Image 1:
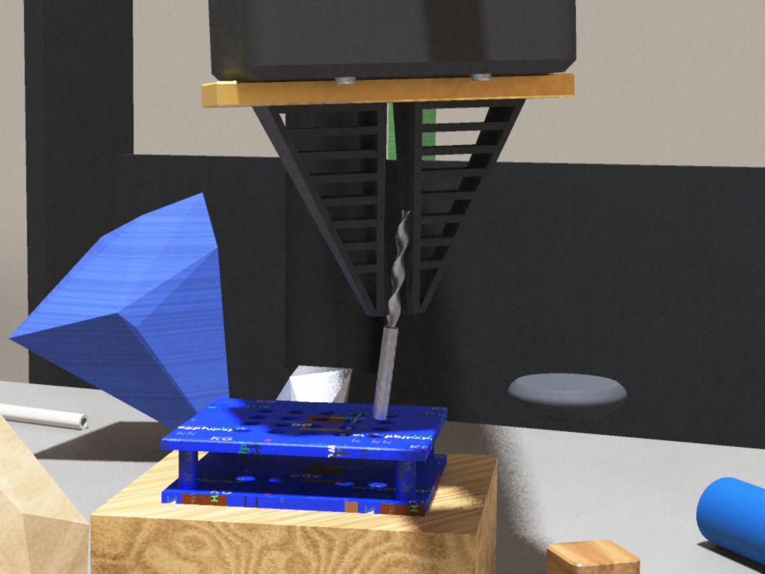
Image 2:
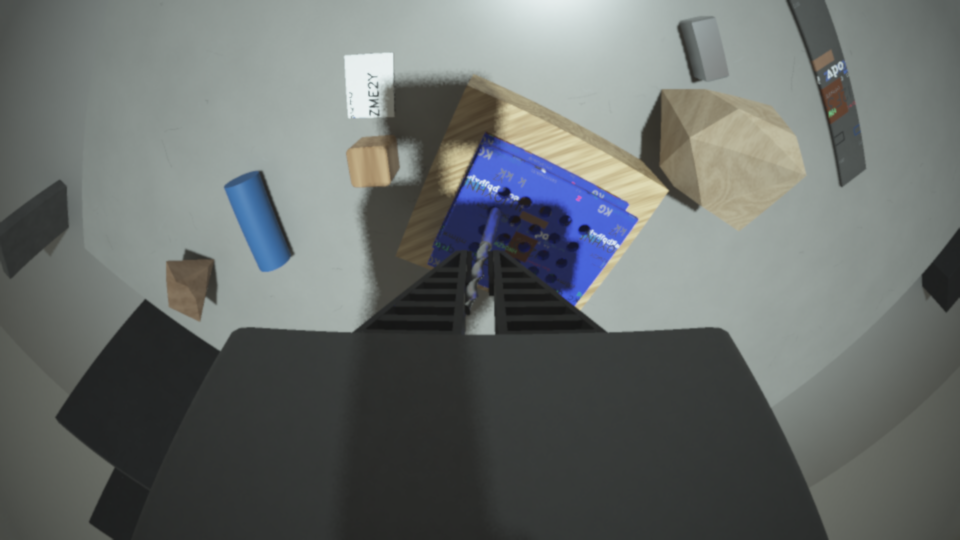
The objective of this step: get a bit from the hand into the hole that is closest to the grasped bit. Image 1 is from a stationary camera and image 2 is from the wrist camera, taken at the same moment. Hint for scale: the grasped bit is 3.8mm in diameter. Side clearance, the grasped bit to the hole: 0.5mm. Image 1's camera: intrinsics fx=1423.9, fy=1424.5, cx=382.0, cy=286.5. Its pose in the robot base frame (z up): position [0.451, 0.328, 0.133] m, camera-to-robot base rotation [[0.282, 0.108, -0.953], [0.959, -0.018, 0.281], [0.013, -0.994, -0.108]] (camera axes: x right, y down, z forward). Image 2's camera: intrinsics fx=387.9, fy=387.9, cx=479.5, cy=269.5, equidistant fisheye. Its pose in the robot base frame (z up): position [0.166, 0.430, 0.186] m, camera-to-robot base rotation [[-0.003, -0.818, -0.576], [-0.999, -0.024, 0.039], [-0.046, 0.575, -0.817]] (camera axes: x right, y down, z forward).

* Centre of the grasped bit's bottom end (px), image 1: [379, 420]
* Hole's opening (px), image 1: [380, 428]

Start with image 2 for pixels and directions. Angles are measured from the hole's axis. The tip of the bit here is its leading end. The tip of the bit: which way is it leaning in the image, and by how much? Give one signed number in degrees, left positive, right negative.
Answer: -7°

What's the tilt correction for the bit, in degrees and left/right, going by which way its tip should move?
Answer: 7° left
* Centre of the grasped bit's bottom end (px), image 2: [495, 211]
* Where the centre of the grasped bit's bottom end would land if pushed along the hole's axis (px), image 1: [379, 430]
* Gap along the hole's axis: 3 mm
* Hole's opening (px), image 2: [493, 212]
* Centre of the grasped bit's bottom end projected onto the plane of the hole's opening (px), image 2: [495, 208]
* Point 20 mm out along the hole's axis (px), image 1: [381, 352]
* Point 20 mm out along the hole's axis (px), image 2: [493, 239]
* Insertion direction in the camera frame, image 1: [-0.01, 0.99, 0.11]
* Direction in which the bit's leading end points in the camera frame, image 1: [-0.13, 0.99, 0.07]

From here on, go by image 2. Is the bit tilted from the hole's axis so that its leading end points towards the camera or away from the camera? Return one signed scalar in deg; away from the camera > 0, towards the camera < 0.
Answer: 0
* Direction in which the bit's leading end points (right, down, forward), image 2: [0.17, -0.57, 0.80]
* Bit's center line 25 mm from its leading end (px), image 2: [485, 247]

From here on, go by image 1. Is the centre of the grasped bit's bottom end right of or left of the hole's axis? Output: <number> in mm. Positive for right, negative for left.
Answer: 0

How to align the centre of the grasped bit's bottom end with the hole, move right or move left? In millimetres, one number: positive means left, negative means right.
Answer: 0
